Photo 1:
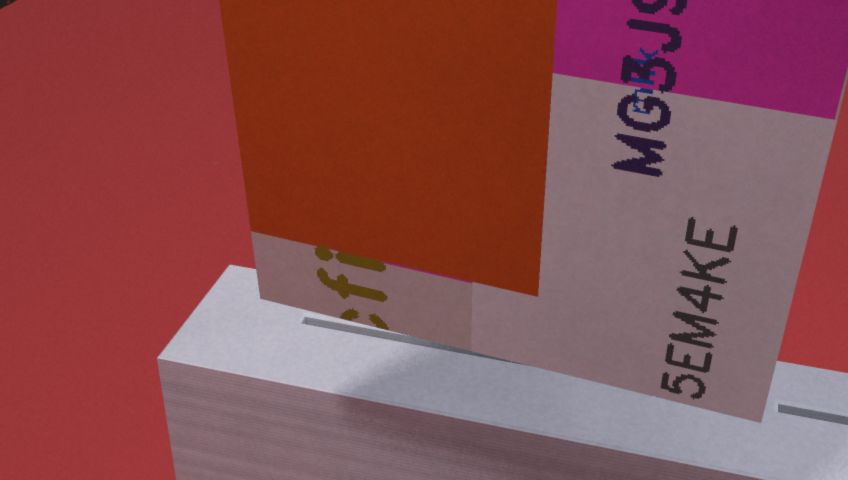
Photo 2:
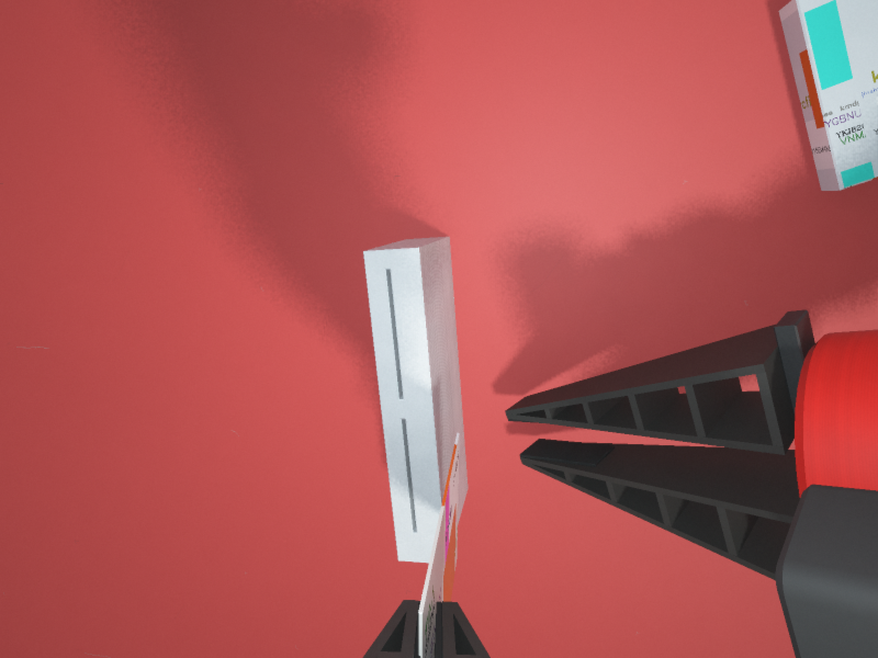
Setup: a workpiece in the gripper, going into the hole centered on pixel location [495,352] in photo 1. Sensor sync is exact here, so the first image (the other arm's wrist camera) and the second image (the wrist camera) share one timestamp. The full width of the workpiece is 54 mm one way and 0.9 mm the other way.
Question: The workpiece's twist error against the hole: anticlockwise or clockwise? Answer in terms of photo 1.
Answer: The twist error is clockwise.
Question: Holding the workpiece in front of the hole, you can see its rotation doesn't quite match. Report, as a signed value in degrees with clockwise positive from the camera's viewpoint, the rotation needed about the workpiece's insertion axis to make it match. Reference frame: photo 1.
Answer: -5.1 degrees
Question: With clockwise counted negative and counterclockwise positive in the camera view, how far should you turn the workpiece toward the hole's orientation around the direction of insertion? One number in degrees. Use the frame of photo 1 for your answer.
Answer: +5.1°
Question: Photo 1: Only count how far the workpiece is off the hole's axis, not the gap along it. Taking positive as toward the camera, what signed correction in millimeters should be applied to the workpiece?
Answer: -25.6 mm
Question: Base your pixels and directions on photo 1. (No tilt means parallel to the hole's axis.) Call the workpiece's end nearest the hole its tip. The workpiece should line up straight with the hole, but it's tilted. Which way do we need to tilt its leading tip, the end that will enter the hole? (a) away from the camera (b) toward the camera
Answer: b
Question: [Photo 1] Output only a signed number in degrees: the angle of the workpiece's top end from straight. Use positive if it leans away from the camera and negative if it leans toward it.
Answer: -4.4
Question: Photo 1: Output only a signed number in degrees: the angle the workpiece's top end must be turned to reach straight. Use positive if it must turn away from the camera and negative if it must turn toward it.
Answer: 4.4
